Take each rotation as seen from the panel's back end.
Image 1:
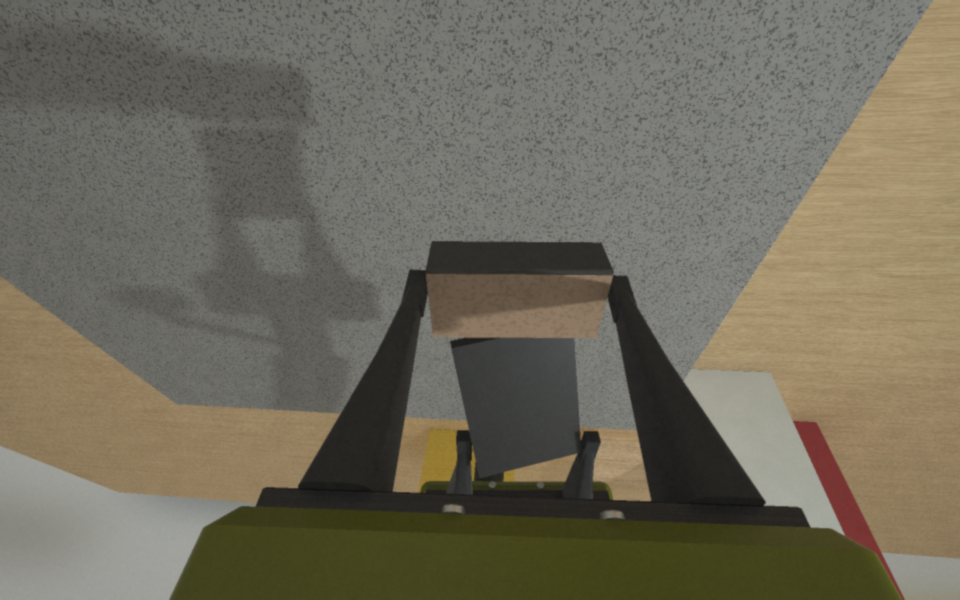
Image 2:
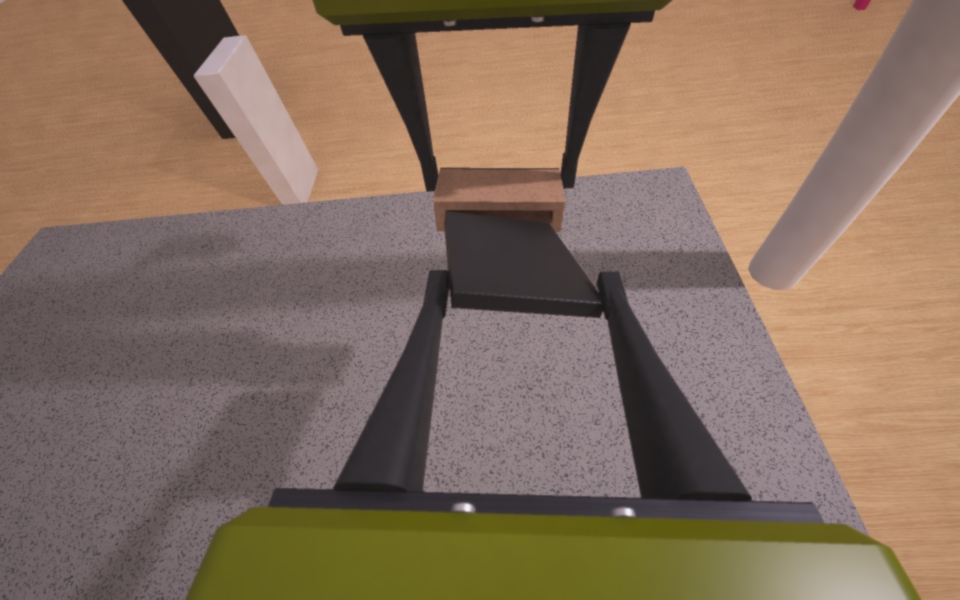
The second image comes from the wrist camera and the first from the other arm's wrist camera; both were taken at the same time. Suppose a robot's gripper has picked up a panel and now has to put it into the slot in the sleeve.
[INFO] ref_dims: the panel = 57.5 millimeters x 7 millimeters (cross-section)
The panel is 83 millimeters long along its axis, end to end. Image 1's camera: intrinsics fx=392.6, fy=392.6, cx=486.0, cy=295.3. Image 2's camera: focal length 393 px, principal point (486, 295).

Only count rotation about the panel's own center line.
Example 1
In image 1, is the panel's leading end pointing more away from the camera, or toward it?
Toward

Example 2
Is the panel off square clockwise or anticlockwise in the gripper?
Clockwise

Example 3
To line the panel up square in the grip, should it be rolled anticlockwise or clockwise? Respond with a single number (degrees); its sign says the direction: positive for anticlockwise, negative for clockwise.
10
